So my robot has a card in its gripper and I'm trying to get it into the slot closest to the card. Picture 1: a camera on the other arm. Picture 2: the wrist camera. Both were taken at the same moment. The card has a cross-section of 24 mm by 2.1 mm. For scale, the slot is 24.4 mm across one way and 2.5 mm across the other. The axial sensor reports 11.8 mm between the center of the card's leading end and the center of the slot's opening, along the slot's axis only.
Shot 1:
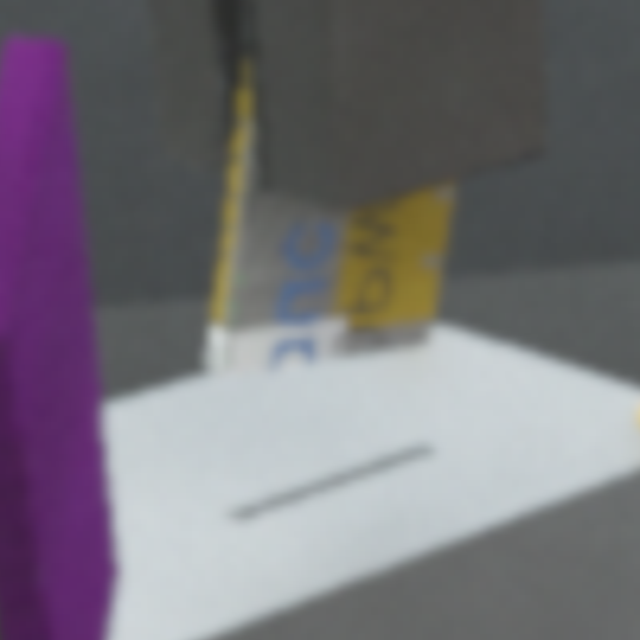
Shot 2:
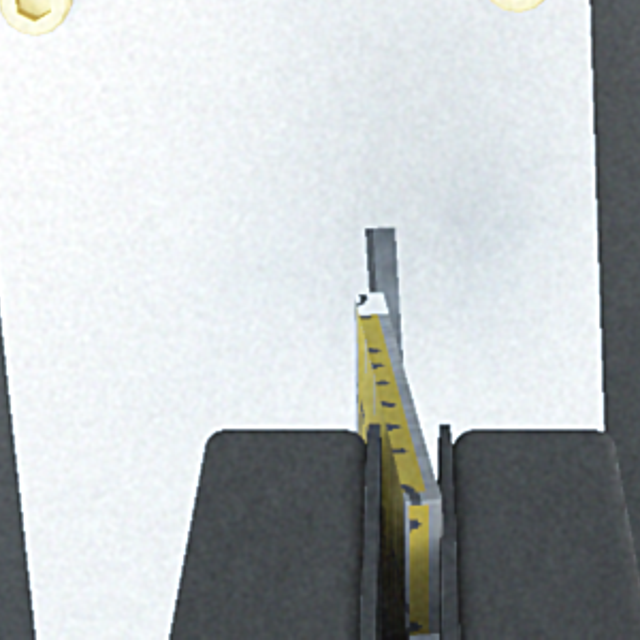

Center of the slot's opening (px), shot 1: (334, 481)
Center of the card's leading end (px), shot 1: (321, 357)
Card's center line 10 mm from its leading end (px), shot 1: (336, 252)
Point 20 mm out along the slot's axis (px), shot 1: (328, 272)
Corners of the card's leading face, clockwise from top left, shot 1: (207, 369), (414, 338), (428, 346), (221, 378)
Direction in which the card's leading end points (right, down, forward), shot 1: [-0.16, 0.89, 0.42]
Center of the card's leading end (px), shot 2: (369, 448)
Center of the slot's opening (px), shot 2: (388, 366)
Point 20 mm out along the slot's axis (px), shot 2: (384, 512)
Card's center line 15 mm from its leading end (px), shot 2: (391, 550)
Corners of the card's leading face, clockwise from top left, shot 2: (354, 293), (382, 292), (384, 599), (357, 601)
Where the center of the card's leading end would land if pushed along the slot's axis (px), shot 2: (373, 367)
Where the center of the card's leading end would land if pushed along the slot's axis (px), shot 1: (324, 478)
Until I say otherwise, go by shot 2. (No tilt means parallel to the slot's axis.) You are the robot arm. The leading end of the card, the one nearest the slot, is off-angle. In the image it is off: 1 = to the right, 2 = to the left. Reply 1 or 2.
2
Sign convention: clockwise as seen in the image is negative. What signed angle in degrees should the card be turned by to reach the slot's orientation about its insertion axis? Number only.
3
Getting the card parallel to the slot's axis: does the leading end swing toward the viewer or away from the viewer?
Toward
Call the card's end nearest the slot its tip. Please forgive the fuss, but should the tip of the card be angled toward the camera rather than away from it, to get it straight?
Yes
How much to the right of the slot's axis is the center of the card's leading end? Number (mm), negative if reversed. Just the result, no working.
-1.2
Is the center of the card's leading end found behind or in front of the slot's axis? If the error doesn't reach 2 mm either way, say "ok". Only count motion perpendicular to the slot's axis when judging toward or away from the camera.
ok
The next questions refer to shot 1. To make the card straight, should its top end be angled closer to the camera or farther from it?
It should be angled farther from the camera.
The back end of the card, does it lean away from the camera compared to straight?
No
